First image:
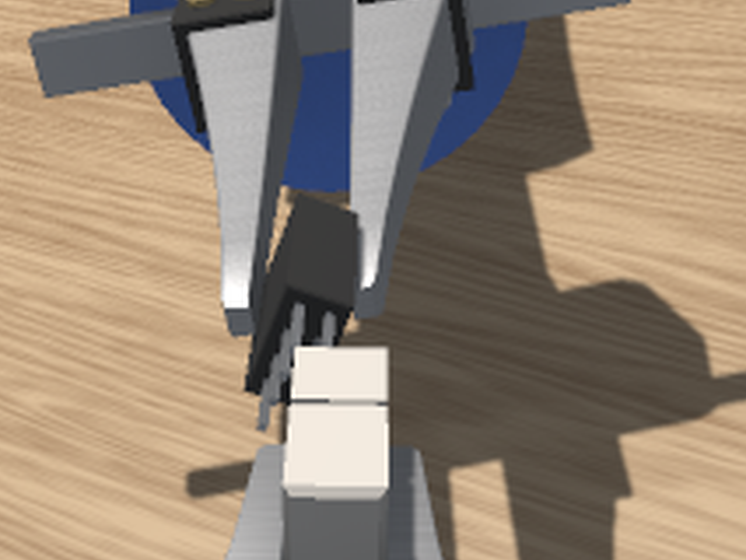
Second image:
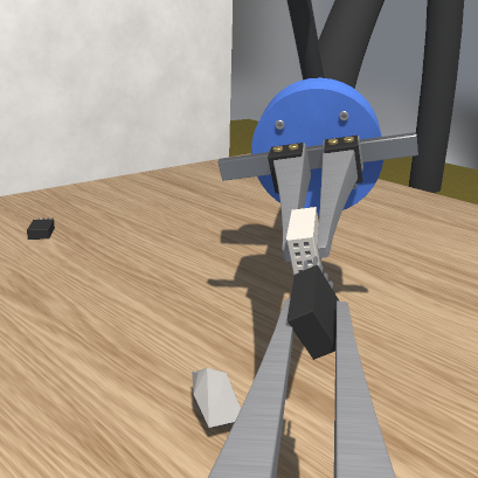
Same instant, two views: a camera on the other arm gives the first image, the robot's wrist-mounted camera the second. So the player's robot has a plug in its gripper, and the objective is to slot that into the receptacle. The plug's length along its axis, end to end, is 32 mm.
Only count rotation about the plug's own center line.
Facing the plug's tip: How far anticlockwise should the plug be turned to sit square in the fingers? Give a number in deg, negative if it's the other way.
+30
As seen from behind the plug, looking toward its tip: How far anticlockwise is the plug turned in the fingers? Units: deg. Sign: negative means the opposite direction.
+30
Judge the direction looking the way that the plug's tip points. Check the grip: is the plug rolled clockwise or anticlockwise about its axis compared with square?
Anticlockwise
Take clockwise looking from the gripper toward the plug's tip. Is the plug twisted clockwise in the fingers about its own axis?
No
